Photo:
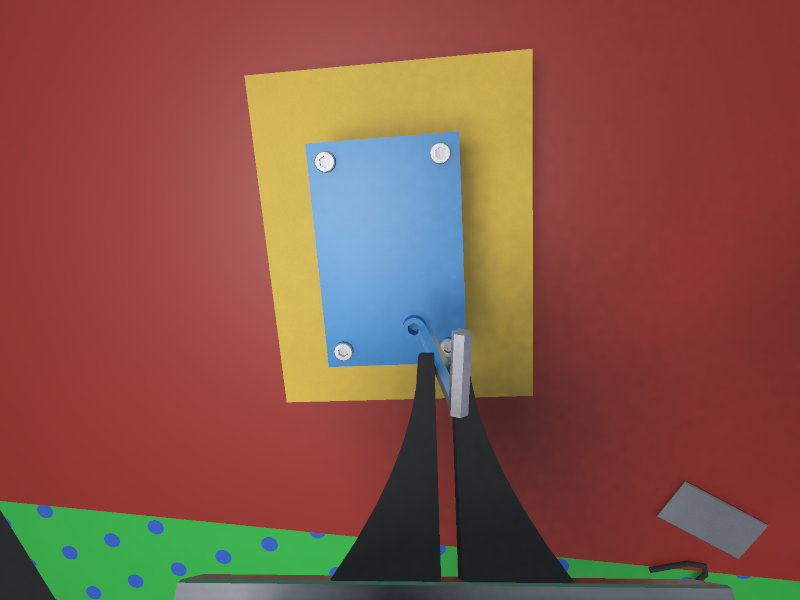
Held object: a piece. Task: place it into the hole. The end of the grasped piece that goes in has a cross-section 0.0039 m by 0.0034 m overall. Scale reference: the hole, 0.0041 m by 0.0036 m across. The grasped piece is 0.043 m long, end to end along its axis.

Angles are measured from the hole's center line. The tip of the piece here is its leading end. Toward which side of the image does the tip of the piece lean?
Left

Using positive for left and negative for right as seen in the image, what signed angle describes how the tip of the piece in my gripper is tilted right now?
10°

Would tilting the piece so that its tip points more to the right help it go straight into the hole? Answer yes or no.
yes

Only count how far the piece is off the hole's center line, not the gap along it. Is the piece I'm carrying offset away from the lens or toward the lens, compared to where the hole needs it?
It's offset toward the lens.

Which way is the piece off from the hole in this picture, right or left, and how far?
Right, 3 mm
